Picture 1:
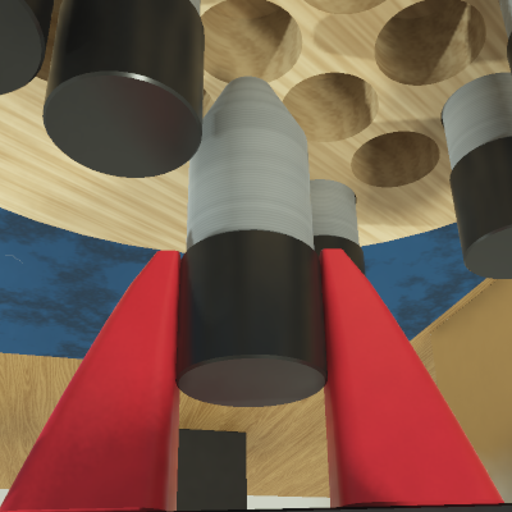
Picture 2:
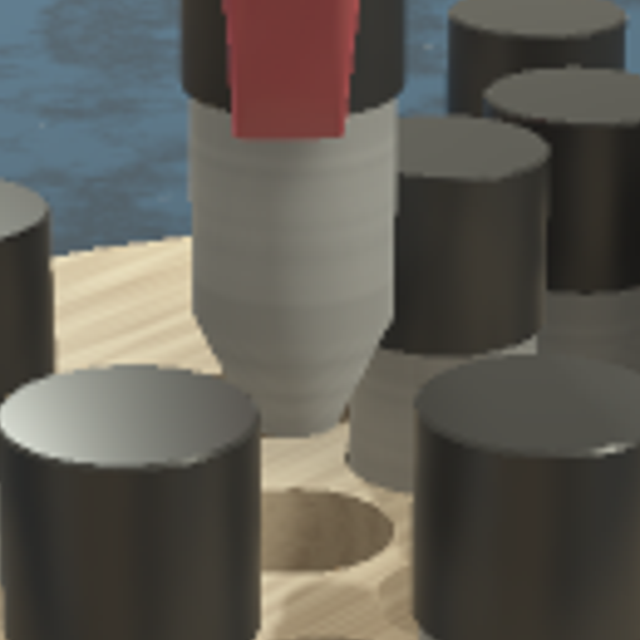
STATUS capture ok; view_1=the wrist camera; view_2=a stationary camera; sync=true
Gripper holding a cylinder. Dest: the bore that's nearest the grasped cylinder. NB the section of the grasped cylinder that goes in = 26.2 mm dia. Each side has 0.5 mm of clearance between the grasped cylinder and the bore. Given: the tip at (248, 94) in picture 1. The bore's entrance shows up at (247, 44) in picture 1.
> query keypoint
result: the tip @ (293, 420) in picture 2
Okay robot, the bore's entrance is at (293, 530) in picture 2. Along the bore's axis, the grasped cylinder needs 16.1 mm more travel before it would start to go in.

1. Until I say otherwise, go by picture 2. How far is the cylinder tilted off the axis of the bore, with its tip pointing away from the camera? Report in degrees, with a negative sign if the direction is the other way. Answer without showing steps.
0.0
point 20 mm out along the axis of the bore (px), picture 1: (247, 107)
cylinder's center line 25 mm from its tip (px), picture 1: (249, 182)
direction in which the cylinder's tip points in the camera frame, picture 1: [-0.03, -0.90, 0.44]
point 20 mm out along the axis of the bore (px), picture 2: (293, 393)
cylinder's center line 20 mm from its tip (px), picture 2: (293, 279)
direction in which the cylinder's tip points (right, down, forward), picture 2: [-0.02, 0.91, 0.40]
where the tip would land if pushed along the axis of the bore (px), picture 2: (293, 530)
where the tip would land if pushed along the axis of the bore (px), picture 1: (247, 45)
